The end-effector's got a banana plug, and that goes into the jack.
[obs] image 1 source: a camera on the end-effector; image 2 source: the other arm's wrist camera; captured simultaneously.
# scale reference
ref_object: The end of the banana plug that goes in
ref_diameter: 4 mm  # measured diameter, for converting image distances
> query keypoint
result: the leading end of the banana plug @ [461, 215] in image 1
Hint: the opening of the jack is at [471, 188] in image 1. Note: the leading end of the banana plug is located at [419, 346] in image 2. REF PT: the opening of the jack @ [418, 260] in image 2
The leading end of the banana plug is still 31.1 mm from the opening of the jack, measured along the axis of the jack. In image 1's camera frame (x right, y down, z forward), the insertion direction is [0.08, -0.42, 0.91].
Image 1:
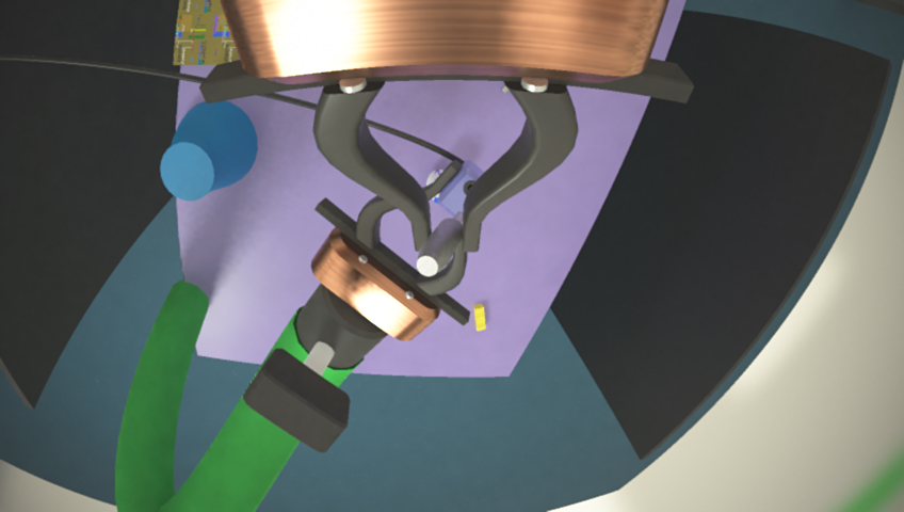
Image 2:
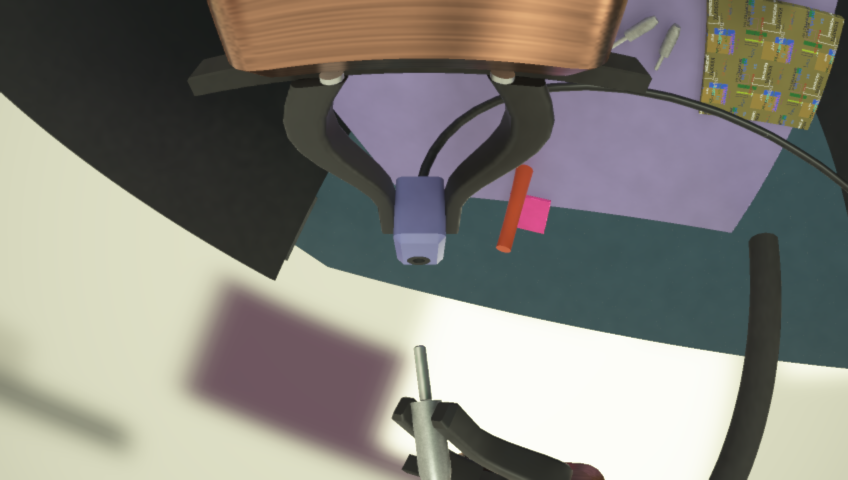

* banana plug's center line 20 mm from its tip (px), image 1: [449, 232]
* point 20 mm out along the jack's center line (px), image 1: [470, 200]
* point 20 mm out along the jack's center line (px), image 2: [418, 315]
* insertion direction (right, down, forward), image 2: [0.00, -0.91, 0.42]
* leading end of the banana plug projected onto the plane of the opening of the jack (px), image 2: [419, 255]
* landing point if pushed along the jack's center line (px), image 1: [464, 194]

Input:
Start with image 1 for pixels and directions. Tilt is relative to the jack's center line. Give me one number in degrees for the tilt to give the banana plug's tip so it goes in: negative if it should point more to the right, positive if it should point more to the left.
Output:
+8.6°

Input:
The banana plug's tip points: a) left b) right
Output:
b

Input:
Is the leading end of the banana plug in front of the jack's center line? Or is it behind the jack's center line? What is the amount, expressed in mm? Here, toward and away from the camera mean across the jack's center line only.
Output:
4 mm behind

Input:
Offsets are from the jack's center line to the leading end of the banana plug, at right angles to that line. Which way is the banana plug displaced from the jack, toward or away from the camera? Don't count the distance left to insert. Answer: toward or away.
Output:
away
